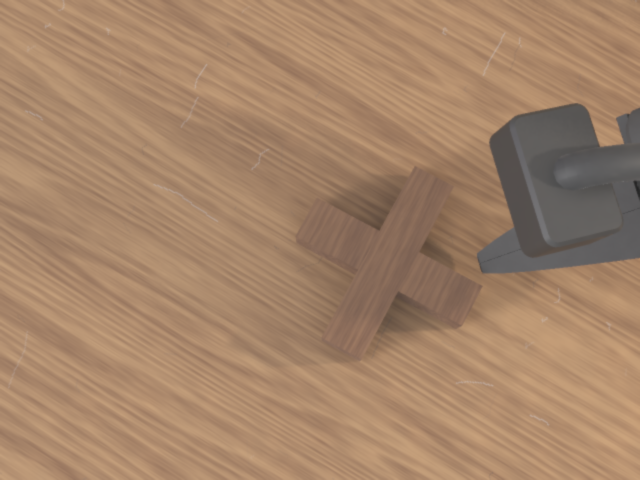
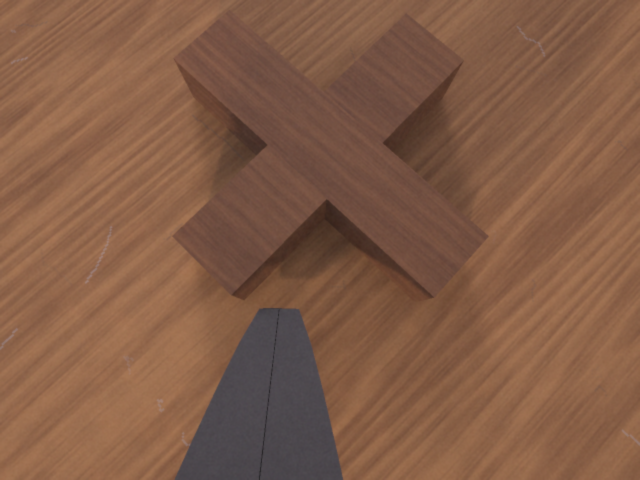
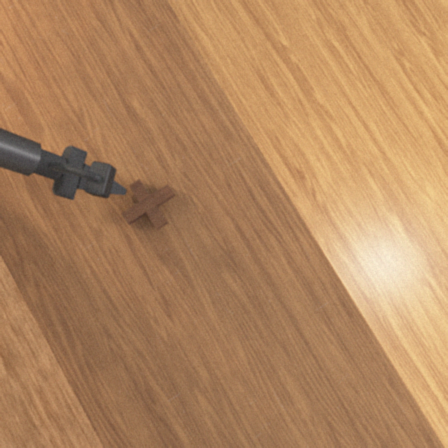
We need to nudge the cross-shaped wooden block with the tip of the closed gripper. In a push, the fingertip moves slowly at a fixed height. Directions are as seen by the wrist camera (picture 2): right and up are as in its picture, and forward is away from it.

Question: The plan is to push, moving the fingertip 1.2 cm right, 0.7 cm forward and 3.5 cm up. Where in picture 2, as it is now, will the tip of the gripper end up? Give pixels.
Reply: [323, 198]

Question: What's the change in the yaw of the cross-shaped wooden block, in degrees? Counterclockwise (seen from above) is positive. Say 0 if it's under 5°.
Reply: 0
